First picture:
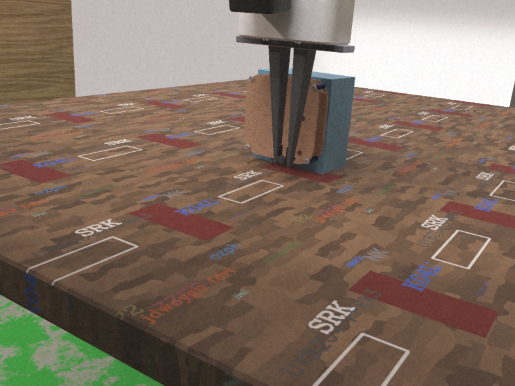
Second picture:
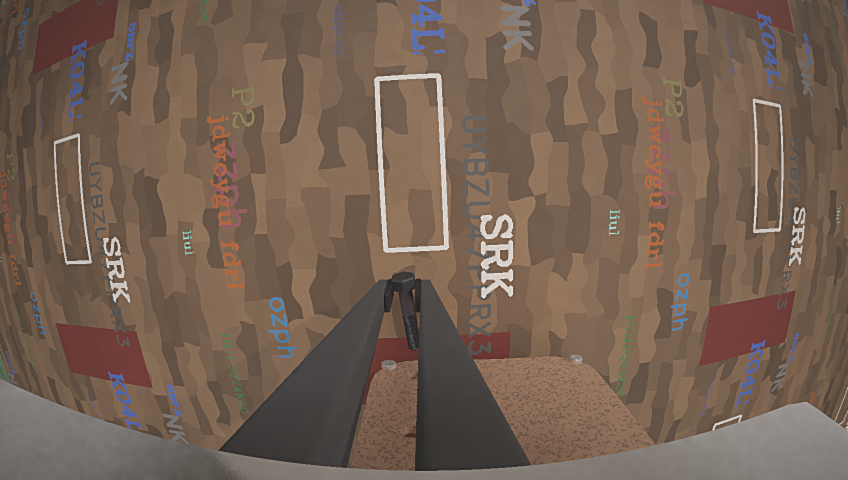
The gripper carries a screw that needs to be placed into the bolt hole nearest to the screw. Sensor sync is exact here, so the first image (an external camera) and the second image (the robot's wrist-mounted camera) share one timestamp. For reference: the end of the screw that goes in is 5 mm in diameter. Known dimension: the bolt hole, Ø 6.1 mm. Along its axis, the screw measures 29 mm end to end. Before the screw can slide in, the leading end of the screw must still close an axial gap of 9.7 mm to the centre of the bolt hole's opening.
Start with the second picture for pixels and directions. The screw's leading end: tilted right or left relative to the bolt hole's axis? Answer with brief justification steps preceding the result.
Leading end at [414, 347]
20 mm back along its center line: [406, 300]
If it were straight, that would be at [414, 296]
The difference has a component of 7.6 px left
At about 2.83 px/mm, that's 7.6 / 2.83 = 2.7 mm
Its back end leans asin(2.7 / 20) = 8° that way, so its leading end points right
=> Right
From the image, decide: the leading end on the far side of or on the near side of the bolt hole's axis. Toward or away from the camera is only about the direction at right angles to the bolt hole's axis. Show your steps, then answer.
The second picture: leading end at [414, 347], bolt hole at [413, 374]
The first picture: leading end at [293, 158], bolt hole at [299, 153]
Let g be the gap along the axis, d the offset away from the second picture's camera, and s the offset to the right in the second picture
s ≈ 0.4 mm
In the second picture it looks 10.3 mm out along the axis: 0.87 g + 0.5 d = 10.3
In the first picture it looks 3.4 mm across the axis (down is positive): 0.92 d - 0.4 s = 3.4
Solving: g = 9.6 mm, d = 3.9 mm
=> Far side
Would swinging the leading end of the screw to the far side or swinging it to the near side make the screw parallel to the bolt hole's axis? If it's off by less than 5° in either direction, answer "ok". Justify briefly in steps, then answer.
If it were straight, the screw would be seen about 64° from end-on
It's seen about 56° from end-on
Its back end leans 64 - 56 = 8° to the near side, so its leading end points to the far side
=> Near side
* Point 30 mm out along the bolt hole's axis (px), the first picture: [282, 158]
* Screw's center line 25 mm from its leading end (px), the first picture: [282, 159]
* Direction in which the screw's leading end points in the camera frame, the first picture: [0.47, -0.10, 0.88]
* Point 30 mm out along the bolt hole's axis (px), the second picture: [413, 299]
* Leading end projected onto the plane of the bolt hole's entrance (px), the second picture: [415, 369]
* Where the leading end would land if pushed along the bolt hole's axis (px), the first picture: [298, 157]
